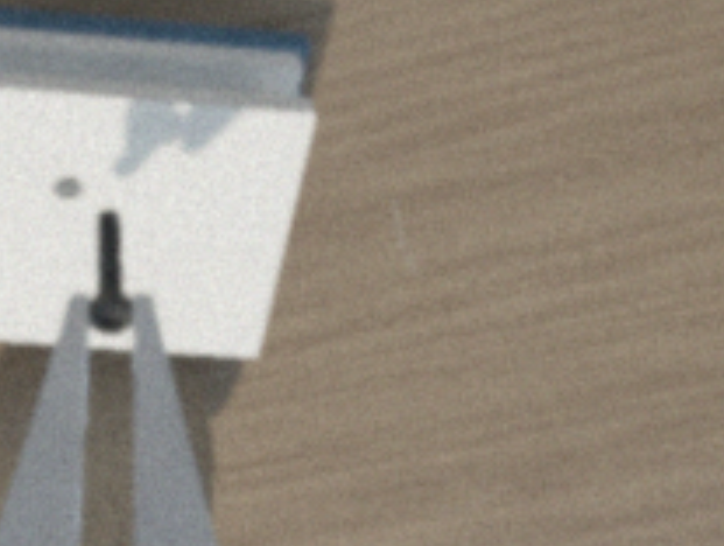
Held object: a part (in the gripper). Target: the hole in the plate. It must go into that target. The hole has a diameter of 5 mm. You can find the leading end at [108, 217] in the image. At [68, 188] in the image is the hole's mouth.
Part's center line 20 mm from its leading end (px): [111, 313]
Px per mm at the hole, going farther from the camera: 4.8
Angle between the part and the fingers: 5 deg
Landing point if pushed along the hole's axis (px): [109, 185]

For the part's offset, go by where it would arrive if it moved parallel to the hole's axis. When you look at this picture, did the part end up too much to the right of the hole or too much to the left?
right

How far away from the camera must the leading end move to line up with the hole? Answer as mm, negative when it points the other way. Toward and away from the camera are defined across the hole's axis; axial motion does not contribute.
+1.1

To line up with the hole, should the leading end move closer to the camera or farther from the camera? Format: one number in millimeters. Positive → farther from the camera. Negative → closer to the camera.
+1.1
